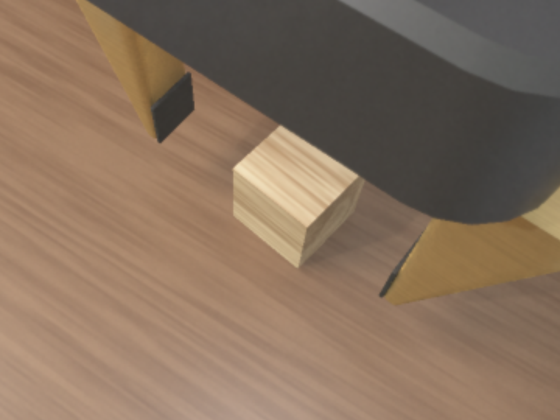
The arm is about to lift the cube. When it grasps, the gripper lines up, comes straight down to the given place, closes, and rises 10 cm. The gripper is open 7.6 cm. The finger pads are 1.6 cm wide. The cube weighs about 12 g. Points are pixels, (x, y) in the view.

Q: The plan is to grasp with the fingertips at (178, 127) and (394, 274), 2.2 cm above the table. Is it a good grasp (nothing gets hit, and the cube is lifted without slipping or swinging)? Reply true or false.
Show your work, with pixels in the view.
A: Way in: clear.
The fingers overlap it by 0.5 cm from their tips.
Width at the pads: 2.7 cm
Once gripped, the pads press on it head-on.
Weight: about 12 g
Center of mass: (297, 191), 0.9 cm horizontally from the middle of where it's gripped
The pads can hold that.
Answer: true
